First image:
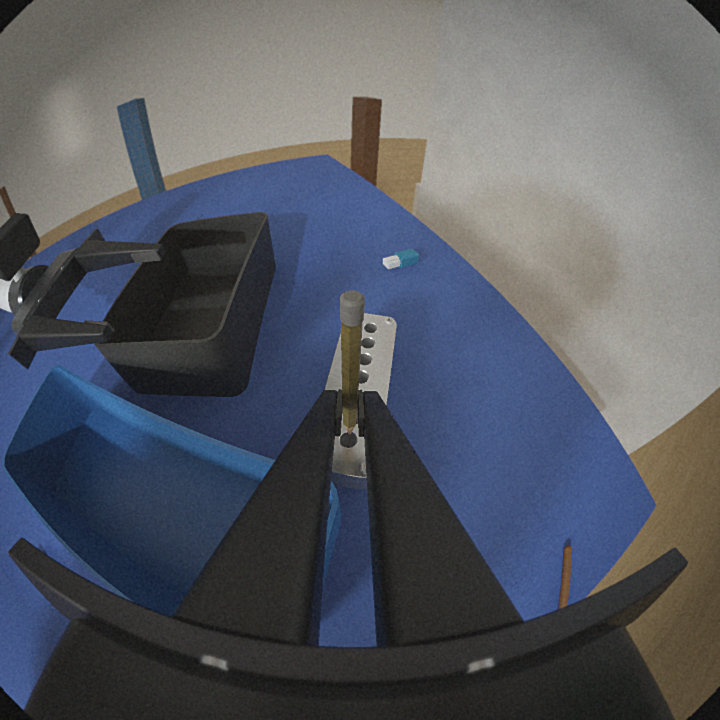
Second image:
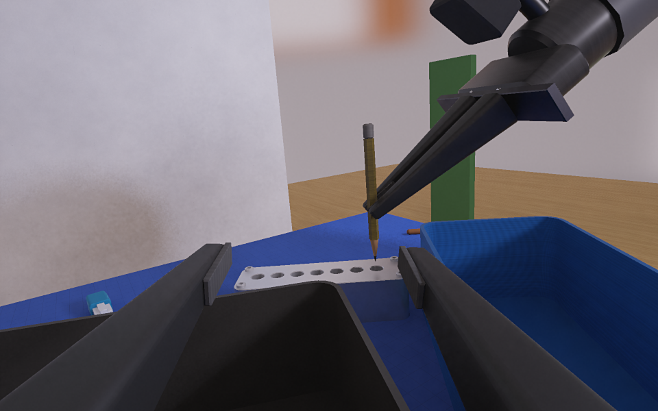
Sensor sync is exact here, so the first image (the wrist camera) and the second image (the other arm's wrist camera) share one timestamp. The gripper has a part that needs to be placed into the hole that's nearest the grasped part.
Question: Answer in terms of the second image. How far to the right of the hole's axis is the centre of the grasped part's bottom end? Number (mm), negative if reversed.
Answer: -0.6
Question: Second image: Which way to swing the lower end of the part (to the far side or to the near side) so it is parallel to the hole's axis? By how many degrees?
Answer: 0°
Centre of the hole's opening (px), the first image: (348, 439)
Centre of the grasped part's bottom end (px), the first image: (349, 435)
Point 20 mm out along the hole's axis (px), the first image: (348, 424)
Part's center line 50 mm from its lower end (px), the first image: (350, 386)
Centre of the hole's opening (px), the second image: (376, 268)
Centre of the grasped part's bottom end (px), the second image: (375, 261)
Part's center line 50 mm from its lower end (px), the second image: (371, 193)
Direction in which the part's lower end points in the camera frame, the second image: [0.08, 0.97, 0.24]
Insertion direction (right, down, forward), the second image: [0.08, 0.97, 0.24]
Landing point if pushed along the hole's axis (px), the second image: (375, 267)
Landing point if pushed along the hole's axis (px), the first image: (349, 438)
